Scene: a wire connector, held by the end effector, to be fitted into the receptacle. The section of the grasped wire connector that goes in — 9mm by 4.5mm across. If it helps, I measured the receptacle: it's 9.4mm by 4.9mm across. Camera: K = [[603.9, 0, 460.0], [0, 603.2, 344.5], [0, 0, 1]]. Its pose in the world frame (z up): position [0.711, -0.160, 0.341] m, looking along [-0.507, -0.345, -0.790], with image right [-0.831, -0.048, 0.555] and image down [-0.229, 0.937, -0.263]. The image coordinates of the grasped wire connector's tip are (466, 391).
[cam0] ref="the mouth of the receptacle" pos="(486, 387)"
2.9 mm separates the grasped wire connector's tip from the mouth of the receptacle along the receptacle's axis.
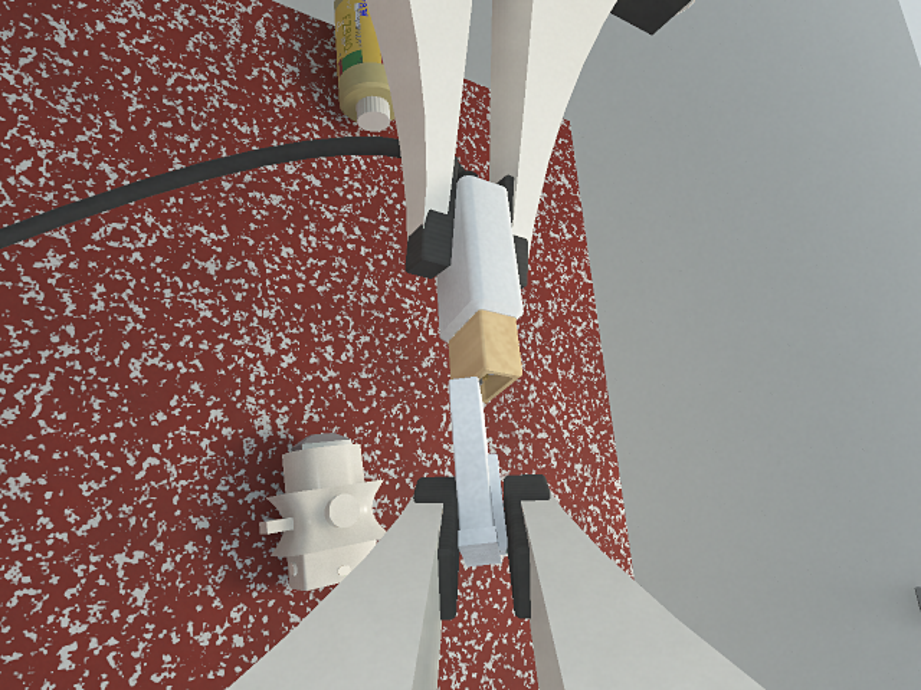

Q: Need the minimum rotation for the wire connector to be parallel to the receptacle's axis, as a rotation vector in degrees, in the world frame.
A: [-4, 0, 2]
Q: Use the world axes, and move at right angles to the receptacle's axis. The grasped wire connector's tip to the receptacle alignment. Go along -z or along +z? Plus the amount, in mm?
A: 2 mm -z
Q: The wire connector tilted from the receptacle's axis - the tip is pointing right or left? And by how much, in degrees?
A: 1 deg left
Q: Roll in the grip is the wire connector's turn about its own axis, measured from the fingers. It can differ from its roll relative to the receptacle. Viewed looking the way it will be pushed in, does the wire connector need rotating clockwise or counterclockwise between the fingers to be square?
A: clockwise
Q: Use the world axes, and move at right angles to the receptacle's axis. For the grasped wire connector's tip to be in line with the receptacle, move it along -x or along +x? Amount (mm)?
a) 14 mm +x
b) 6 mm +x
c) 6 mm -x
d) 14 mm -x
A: c
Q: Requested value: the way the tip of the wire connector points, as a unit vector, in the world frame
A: [-0.03, -0.96, -0.27]
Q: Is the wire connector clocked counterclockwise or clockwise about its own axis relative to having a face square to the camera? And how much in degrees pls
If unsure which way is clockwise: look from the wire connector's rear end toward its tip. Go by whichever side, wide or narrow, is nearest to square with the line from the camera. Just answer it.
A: 4 deg counterclockwise
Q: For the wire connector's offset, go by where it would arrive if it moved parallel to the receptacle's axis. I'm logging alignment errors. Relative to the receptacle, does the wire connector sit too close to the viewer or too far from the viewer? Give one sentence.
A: It sits too close to the viewer.
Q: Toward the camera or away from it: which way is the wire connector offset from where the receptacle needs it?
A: Toward
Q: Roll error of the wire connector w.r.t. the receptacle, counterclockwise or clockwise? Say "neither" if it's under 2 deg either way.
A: Counterclockwise
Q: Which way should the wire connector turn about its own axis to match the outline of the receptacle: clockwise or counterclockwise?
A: Clockwise
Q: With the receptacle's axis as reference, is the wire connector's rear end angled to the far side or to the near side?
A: Near side
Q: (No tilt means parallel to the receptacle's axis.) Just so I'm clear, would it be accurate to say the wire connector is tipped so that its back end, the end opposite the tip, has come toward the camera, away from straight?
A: Yes
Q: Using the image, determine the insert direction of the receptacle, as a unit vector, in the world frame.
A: [0.00, -0.98, -0.20]
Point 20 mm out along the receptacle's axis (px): (497, 507)
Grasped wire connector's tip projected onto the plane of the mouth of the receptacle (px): (464, 375)
